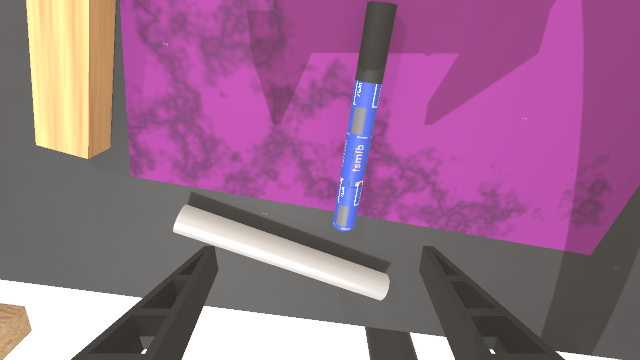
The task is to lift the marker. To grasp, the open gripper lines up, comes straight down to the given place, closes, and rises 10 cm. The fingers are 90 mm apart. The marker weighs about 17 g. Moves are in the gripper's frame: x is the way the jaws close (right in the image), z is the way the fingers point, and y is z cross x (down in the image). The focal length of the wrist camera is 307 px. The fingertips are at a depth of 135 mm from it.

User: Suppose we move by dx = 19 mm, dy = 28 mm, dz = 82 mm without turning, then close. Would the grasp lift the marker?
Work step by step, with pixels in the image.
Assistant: Open fingertips: (282, 216) and (407, 216)
Their height above the table: 5 mm
Way in: clear.
The fingers overlap it by 11 mm from their tips.
Width at the pads: 16 mm
Once gripped, the pads press on it head-on.
Weight: about 17 g
Center of mass: (360, 130), 66 mm horizontally from the middle of where it's gripped
The pads can hold that.
Answer: Yes
